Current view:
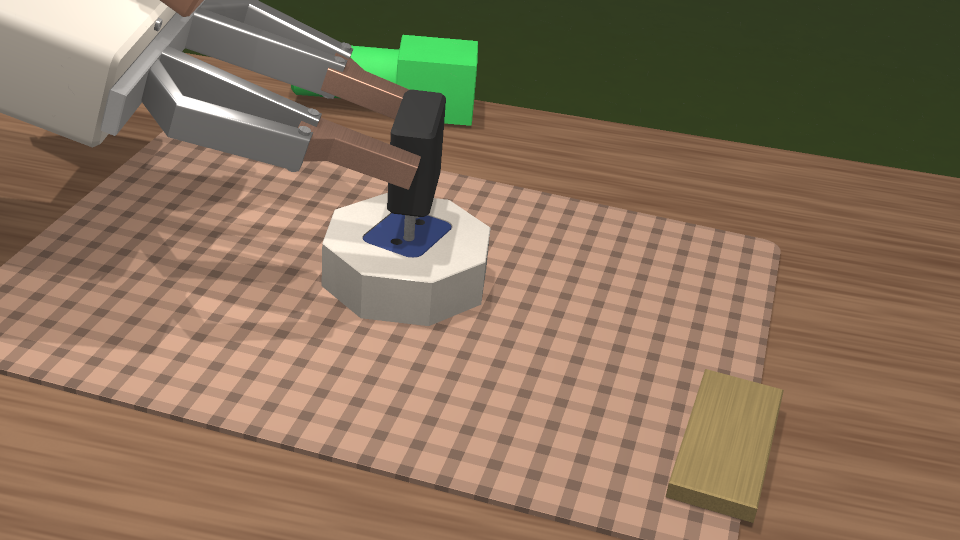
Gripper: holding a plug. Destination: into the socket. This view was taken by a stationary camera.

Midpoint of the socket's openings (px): (408, 231)
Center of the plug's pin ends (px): (412, 227)
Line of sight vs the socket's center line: 59°
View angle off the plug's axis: 59°
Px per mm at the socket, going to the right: 2.4
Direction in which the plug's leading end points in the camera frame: [-0.08, 0.84, 0.54]
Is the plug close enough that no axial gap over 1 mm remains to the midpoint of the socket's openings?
Yes
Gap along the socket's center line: 0.2 mm
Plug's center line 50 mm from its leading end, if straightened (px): (418, 120)
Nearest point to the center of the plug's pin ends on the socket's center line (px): (408, 231)
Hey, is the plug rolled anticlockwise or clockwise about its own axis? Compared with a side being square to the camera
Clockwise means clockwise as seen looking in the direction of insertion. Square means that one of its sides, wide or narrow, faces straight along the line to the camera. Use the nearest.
Clockwise
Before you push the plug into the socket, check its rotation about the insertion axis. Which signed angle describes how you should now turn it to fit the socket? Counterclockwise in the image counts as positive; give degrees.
-22°
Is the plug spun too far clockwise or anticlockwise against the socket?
anticlockwise
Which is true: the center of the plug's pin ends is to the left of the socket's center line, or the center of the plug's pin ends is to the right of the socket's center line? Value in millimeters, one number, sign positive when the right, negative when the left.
1.6
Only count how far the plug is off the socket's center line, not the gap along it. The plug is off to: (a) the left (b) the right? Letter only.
b
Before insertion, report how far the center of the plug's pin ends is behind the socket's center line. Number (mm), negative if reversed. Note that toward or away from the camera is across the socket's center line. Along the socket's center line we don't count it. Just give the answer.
3.2
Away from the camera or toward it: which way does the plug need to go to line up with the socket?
toward
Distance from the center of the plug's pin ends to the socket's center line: 3.5 mm
